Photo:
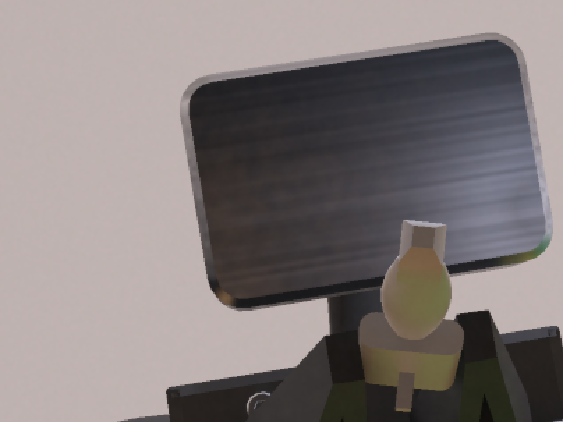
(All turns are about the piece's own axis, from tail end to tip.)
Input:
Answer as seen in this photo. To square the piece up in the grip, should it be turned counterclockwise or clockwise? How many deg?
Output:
15.3° counterclockwise

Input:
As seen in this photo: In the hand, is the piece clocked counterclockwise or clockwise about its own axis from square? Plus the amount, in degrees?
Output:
15.3° clockwise

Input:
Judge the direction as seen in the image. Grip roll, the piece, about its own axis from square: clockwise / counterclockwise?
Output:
Clockwise
